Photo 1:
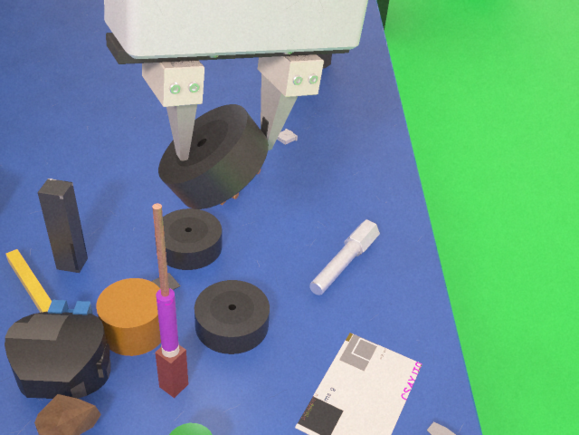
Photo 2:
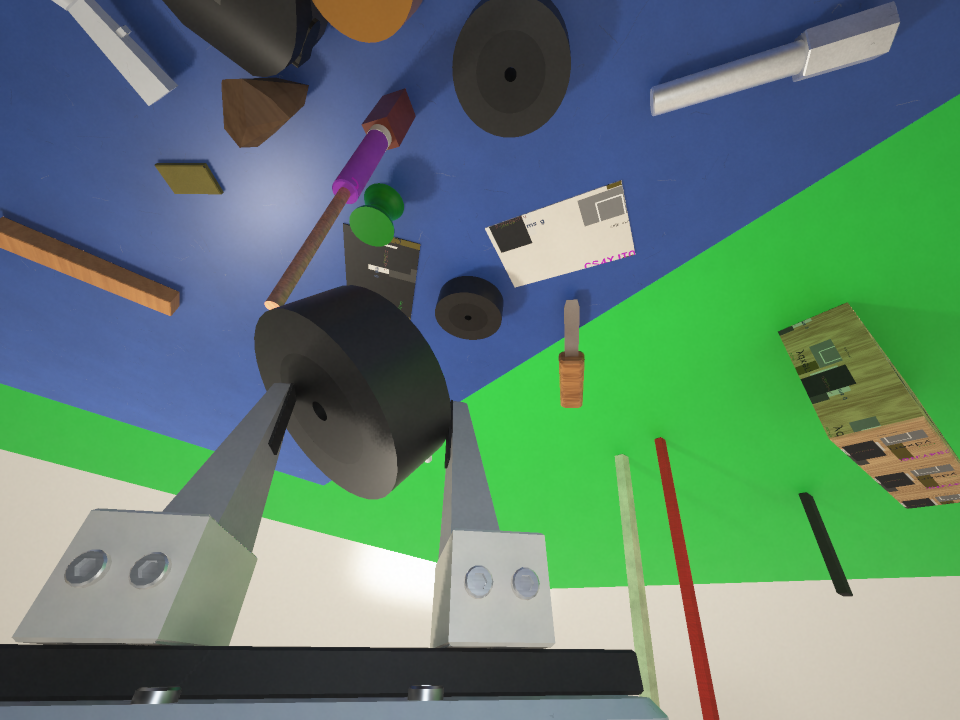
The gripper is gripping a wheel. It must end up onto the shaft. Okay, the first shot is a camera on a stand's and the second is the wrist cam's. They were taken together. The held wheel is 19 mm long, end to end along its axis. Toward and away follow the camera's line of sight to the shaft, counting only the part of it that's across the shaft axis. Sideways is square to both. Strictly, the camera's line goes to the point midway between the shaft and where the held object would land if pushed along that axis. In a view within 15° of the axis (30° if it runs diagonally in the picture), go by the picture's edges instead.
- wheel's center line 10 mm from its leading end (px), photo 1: (213, 155)
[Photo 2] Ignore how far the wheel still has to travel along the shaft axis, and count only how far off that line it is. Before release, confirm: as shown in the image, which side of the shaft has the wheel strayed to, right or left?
Right
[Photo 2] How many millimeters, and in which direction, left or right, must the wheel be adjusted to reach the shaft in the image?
33.2 mm, left
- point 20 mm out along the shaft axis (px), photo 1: (153, 173)
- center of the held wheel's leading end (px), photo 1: (224, 169)
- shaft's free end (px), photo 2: (272, 306)
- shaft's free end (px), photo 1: (157, 206)
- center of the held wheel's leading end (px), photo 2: (379, 376)
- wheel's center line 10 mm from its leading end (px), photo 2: (350, 393)
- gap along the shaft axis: 1.45 cm
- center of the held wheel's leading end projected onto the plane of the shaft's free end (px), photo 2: (392, 336)
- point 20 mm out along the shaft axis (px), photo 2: (237, 361)
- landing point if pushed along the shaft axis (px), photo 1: (225, 192)
